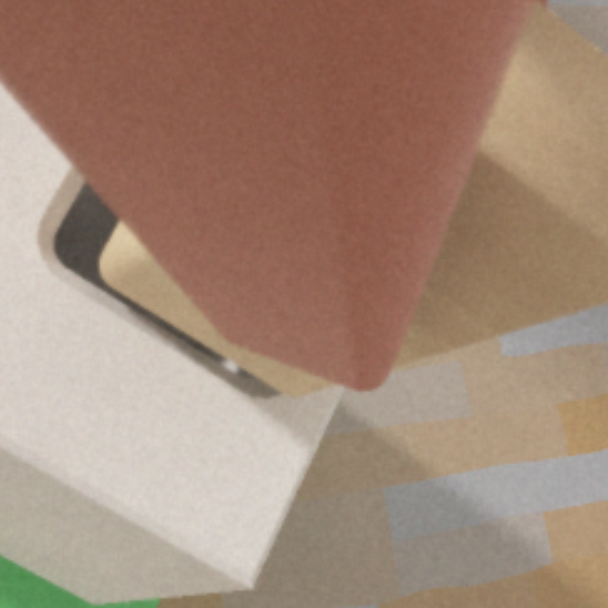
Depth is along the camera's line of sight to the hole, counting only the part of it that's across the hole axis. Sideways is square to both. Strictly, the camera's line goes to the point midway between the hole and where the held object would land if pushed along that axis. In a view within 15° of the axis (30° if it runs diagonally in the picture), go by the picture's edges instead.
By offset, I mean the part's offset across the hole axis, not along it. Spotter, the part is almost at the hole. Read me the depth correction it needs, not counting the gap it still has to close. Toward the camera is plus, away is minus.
+1.4 mm

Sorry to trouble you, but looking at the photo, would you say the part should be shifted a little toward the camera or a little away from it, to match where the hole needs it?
toward

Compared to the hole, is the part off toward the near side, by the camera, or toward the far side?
Toward the far side, 1.4 mm.

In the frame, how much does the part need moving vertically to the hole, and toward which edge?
3.5 mm, toward the top edge

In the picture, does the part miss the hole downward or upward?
It misses downward in the picture.

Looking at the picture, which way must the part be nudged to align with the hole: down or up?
Up
